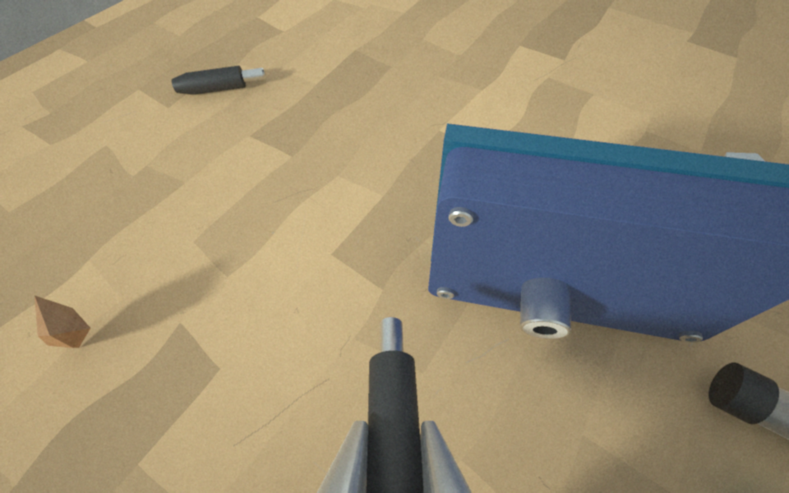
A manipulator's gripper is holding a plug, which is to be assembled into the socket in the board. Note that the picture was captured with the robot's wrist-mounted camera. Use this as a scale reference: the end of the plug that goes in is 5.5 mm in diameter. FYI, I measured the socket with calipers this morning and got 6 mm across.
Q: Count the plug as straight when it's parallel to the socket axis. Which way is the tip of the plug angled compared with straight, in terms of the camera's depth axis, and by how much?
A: Away from the camera, 13°
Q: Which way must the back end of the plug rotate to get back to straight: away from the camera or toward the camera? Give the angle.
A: Away from the camera, 13°
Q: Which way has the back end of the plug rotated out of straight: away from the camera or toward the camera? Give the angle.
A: Toward the camera, 13°
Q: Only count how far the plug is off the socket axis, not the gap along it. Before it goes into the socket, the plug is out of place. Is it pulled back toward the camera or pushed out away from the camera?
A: Pulled back
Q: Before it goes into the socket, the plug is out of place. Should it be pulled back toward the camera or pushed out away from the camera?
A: Pushed out
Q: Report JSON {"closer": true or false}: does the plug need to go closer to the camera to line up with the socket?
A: {"closer": false}
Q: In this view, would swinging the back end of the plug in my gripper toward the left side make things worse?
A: No
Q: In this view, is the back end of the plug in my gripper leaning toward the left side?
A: No
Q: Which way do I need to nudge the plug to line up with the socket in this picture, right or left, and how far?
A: Right, 37.3 mm
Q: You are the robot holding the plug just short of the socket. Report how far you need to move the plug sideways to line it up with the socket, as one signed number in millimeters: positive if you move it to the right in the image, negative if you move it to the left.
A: +37.3 mm
